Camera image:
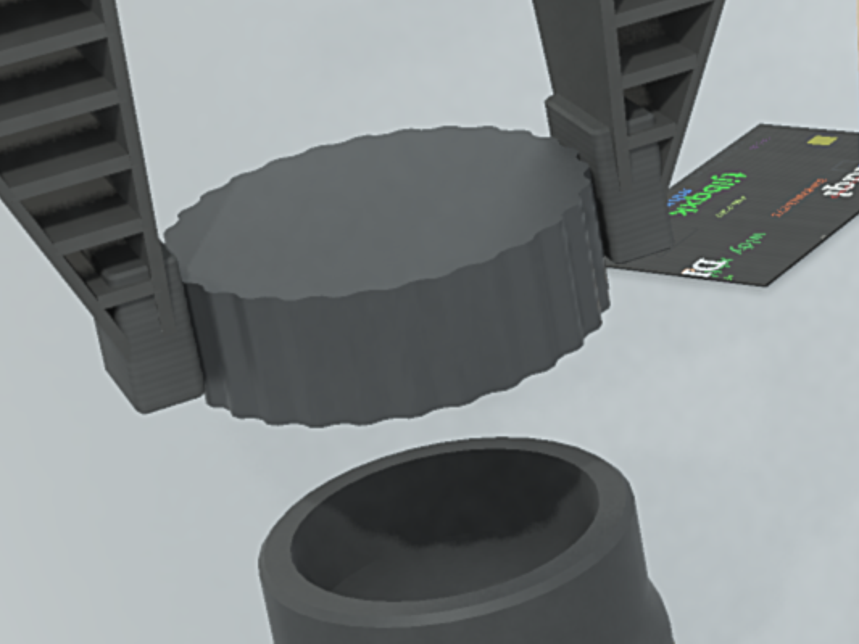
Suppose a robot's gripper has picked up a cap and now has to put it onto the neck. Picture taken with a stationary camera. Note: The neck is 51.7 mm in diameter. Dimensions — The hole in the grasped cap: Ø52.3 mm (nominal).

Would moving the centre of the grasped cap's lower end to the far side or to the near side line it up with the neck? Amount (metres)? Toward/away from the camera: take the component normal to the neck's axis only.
Near side, 0.0023 m
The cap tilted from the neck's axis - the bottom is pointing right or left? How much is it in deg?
0°
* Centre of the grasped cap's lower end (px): (398, 328)
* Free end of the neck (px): (444, 521)
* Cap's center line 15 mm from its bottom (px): (378, 225)
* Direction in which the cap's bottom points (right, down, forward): [0.16, 0.94, 0.31]
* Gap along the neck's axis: 0.0280 m
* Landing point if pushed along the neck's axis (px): (434, 515)
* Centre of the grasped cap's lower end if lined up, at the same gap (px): (408, 333)
